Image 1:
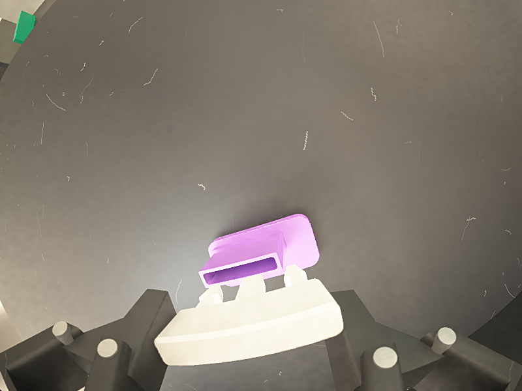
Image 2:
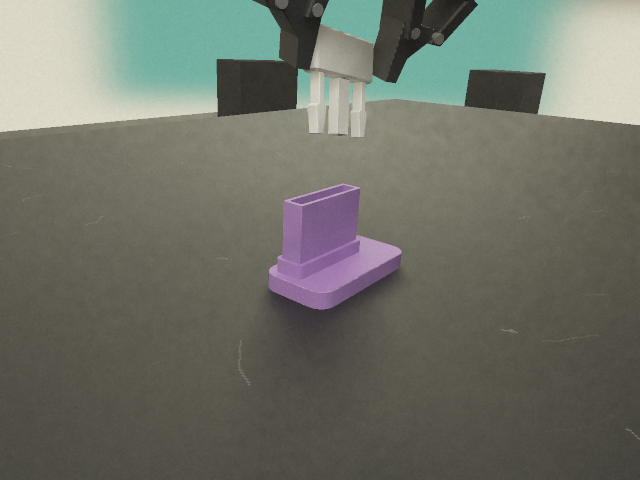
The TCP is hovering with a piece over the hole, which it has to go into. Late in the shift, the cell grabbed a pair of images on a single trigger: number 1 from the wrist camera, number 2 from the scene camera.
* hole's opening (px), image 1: (238, 272)
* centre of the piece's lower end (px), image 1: (254, 282)
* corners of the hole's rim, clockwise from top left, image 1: (202, 274), (273, 256), (278, 268), (207, 285)
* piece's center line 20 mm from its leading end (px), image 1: (250, 303)
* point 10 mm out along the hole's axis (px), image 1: (233, 282)
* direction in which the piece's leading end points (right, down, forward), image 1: [0.02, 0.06, 1.00]
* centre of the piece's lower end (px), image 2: (338, 135)
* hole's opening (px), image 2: (324, 193)
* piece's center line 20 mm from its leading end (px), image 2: (339, 87)
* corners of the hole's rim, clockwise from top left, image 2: (288, 200), (343, 184), (355, 187), (301, 204)
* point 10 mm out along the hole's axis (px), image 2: (325, 171)
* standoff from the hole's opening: 23.1 mm
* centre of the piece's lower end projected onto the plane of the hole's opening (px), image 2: (334, 186)
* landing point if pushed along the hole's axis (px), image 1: (261, 258)
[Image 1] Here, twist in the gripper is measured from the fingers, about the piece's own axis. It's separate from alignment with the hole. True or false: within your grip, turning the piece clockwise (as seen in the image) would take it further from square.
False
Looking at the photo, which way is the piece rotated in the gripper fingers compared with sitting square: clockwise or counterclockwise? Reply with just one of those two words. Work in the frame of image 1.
counterclockwise
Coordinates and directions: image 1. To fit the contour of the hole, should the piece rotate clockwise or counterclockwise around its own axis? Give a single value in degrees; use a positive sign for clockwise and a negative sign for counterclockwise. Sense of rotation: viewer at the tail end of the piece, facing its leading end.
-2.1
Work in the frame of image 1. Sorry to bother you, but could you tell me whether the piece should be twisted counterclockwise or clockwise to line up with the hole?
Counterclockwise
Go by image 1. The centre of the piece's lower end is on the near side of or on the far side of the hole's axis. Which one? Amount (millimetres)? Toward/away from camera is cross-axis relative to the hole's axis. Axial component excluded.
11.5 mm to the near side
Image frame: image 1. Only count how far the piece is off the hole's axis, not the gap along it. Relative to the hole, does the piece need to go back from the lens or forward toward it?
Back from the lens, 11.5 mm.
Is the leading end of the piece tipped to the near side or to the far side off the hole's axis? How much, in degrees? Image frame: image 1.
12.3° to the far side
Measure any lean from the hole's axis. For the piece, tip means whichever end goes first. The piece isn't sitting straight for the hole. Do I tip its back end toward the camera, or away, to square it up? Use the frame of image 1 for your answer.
Away
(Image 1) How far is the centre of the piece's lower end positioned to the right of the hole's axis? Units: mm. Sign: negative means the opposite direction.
7.6
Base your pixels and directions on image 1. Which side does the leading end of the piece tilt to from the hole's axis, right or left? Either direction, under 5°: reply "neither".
neither
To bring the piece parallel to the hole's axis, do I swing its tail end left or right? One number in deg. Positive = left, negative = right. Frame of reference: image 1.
1.1
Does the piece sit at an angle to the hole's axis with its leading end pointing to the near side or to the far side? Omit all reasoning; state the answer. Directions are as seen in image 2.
near side
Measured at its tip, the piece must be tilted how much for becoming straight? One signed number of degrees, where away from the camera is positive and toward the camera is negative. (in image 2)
+12.1°
